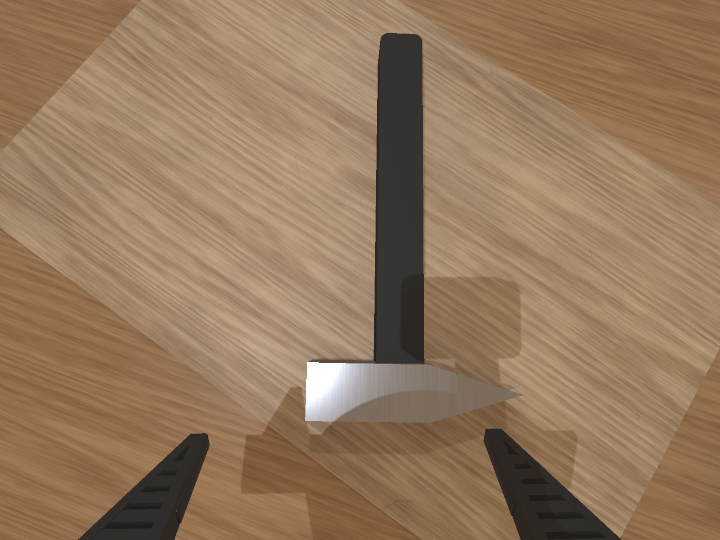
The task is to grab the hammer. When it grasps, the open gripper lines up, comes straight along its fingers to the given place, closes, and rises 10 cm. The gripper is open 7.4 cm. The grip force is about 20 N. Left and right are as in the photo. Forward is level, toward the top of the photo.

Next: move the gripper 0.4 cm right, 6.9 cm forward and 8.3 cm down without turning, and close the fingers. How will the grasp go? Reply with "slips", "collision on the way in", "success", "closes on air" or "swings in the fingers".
swings in the fingers

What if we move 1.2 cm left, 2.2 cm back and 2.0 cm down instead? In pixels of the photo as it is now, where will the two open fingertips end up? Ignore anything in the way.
(184, 499) and (426, 494)

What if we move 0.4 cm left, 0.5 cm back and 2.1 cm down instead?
(217, 440) and (451, 436)

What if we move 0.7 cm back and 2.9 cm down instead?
(236, 438) and (457, 434)

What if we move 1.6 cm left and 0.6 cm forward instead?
(148, 416) and (424, 412)

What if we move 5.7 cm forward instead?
(220, 231) and (474, 231)

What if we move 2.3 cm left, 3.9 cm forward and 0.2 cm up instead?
(128, 291) and (397, 290)

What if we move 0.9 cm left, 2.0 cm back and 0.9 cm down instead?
(183, 507) and (446, 501)

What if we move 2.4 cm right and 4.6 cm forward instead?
(304, 268) and (558, 267)
